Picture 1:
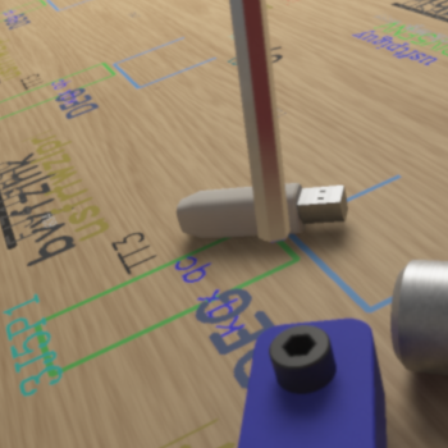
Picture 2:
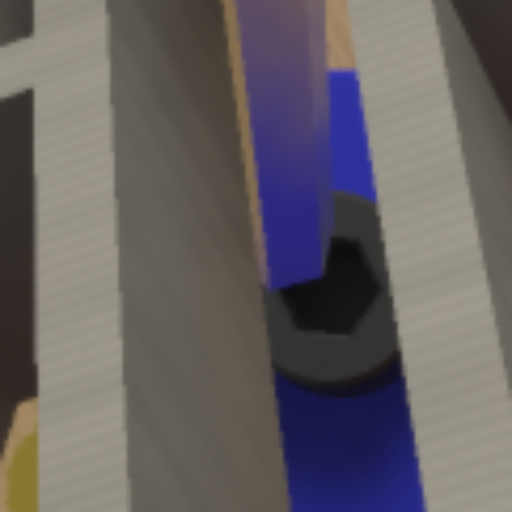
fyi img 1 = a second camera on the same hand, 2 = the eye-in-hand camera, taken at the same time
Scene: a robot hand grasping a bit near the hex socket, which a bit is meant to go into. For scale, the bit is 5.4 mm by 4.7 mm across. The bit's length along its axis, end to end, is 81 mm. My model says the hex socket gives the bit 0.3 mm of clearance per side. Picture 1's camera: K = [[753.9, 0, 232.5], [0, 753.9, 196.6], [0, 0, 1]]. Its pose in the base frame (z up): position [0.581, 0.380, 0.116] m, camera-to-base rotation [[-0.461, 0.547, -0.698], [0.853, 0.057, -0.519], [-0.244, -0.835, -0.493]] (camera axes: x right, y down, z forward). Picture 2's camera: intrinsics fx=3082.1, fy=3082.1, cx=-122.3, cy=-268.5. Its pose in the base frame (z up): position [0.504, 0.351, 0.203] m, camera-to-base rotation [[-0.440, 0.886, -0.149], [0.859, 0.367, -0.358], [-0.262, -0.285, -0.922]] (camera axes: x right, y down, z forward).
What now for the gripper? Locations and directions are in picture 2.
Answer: Tilt the bit's rear end 6.8 degrees left and 6.7 degrees down in the image, pivoting on its tip. Roll it 22.7 degrees clockwise, as seen from its rear end. Move the bit 0.9 mm left and 0.6 mm up in the image. Then slide it straight in.
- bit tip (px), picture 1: (274,236)
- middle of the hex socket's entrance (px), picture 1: (298,345)
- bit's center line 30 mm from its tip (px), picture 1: (253,56)
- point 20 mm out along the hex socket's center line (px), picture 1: (274,257)
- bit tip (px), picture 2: (282,240)
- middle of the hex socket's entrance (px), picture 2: (326,287)
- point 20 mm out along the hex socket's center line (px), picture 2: (277,240)
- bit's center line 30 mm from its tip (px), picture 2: (264,58)
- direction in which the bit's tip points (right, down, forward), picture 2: [0.14, 0.40, 0.90]
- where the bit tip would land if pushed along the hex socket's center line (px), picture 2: (342,297)
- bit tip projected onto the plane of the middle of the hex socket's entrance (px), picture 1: (304,346)
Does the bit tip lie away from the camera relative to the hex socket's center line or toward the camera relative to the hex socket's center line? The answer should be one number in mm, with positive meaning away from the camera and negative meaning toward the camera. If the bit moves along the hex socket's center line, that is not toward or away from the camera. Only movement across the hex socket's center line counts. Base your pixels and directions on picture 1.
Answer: -0.7
